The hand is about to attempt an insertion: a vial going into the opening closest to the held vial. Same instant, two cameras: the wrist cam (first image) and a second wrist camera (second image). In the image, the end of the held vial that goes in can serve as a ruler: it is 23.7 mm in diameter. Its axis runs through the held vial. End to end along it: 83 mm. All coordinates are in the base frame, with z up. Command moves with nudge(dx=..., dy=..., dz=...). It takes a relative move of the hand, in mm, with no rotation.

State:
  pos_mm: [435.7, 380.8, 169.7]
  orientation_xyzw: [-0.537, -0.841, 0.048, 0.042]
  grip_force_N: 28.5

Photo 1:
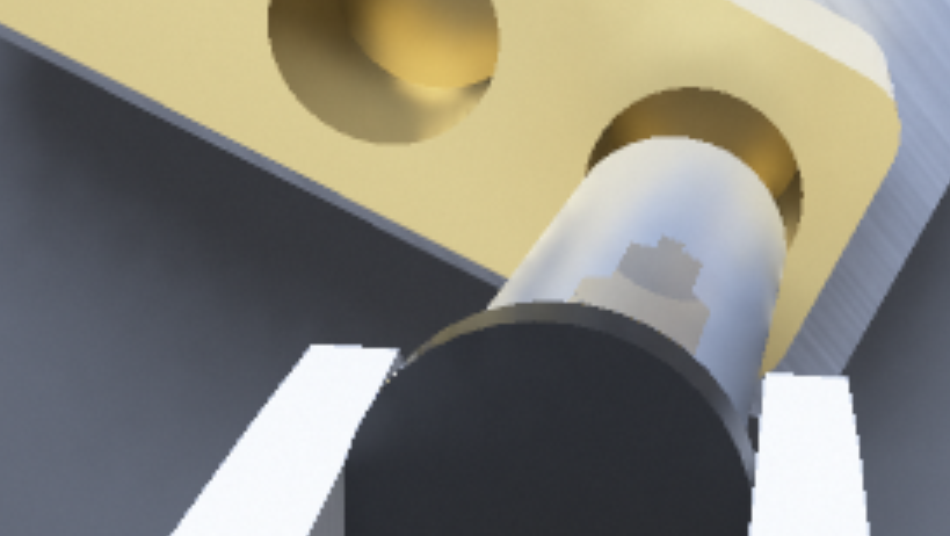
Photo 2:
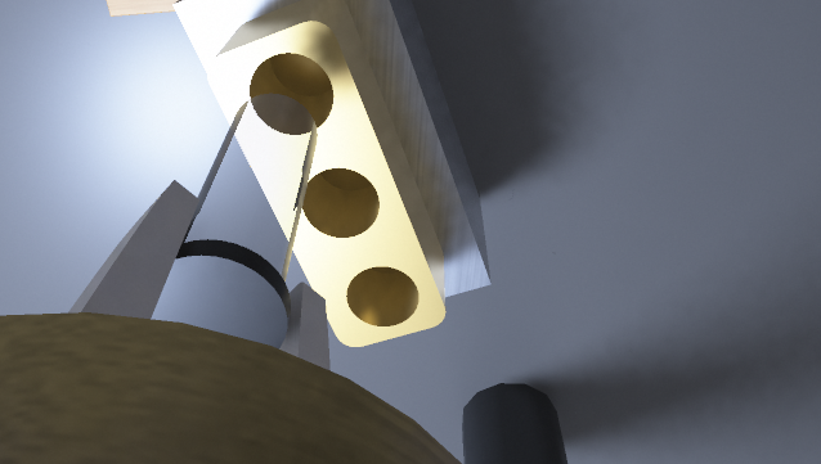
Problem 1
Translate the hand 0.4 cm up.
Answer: nudge(dx=0.0, dy=0.0, dz=4.0)
